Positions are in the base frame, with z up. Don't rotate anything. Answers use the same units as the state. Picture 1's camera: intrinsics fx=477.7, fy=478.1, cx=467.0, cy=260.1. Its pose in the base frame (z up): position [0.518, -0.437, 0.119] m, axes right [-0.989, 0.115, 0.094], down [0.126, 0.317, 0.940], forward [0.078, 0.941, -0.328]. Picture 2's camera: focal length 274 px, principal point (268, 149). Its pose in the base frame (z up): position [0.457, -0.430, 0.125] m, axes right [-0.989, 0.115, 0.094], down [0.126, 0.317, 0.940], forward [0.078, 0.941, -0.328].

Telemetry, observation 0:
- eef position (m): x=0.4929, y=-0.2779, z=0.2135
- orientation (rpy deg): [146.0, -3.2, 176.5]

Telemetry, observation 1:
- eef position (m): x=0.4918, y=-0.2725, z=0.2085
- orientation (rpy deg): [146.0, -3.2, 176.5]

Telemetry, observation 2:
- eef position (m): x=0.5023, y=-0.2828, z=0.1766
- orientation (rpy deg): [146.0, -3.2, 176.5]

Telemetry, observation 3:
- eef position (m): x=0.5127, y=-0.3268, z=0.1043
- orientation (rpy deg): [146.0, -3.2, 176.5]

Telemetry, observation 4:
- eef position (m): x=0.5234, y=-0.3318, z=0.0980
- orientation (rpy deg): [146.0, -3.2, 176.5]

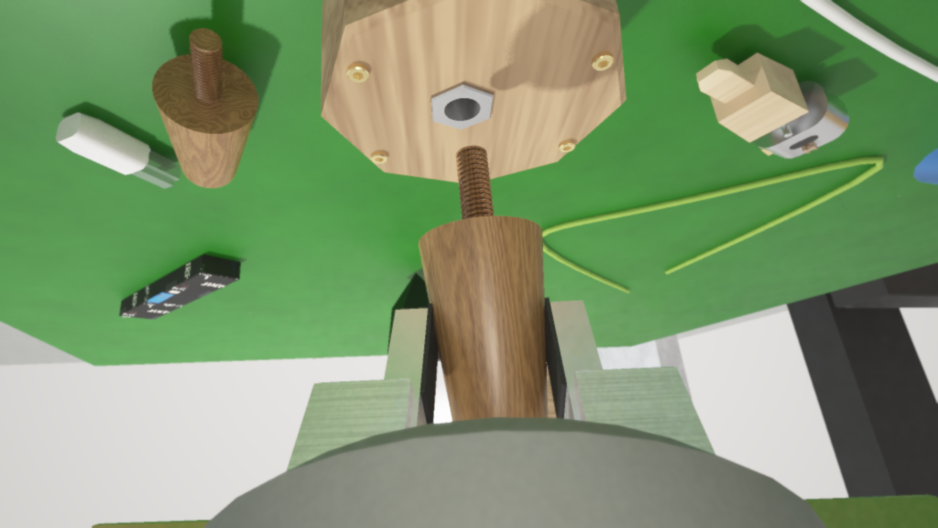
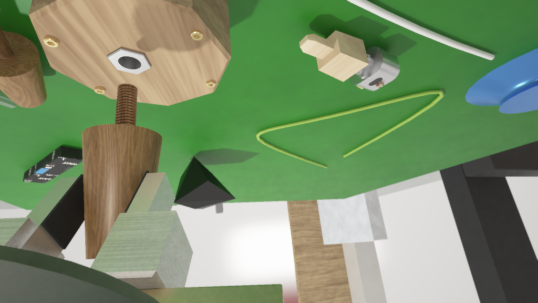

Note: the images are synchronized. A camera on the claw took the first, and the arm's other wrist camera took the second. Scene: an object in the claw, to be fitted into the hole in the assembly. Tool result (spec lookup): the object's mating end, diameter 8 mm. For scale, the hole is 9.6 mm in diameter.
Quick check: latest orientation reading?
[146.0, -3.2, 176.5]

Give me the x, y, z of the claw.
x=0.5234, y=-0.3318, z=0.0980

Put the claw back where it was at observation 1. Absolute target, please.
x=0.4918, y=-0.2725, z=0.2085
